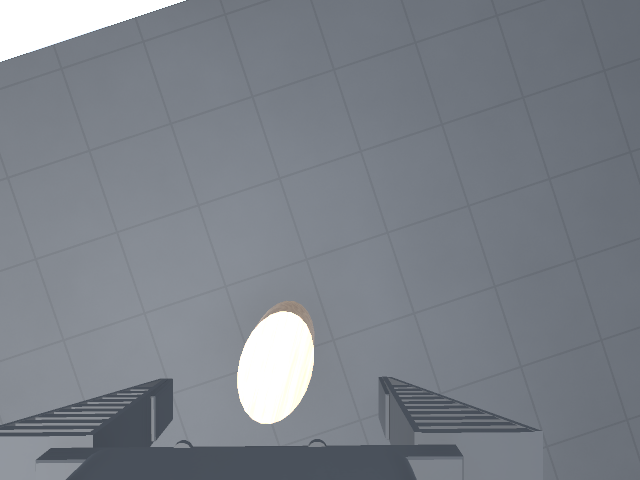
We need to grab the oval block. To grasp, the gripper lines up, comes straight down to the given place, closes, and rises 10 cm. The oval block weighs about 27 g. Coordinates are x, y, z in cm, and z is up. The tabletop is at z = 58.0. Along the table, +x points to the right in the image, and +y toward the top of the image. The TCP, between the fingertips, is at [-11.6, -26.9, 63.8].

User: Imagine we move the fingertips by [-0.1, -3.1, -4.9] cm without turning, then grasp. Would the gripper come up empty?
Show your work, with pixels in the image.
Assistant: Open fingertips: [209, 413] and [361, 412]
Their height above the table: 0.9 cm
Way in: clear.
The fingers overlap it by 1.9 cm from their tips.
They meet a corner or a slope.
That's too steep for friction to hold.
Answer: Yes.

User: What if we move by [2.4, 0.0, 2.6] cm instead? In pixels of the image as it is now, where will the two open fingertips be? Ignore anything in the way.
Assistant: [211, 436] and [463, 433]

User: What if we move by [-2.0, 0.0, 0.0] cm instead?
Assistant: [122, 398] and [328, 397]

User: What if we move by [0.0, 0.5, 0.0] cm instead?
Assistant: [173, 386] and [378, 384]
